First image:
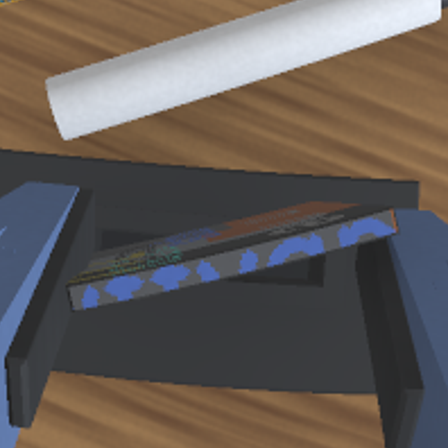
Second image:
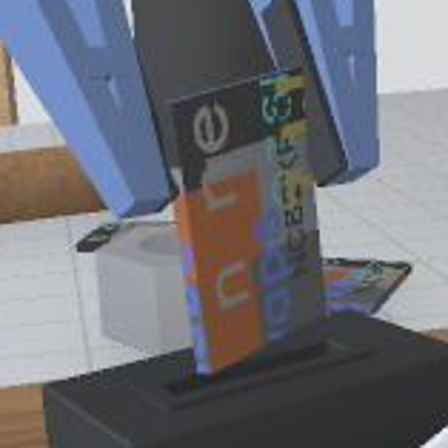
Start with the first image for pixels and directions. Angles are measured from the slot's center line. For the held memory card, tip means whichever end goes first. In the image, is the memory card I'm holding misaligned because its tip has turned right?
No
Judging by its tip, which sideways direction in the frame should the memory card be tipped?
Right
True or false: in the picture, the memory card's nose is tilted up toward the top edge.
True
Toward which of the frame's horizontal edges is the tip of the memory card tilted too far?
Toward the top edge
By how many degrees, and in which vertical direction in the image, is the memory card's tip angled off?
3.2° up
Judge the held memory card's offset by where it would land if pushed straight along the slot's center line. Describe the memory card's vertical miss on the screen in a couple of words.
Too far up
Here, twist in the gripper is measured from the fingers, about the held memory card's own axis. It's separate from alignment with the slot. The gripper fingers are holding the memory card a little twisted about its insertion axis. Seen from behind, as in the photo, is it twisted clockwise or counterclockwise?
Counterclockwise
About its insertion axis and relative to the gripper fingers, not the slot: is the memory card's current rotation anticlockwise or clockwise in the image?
anticlockwise
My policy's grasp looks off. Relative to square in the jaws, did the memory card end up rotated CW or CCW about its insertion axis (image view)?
CCW
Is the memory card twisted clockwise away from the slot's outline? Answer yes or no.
No
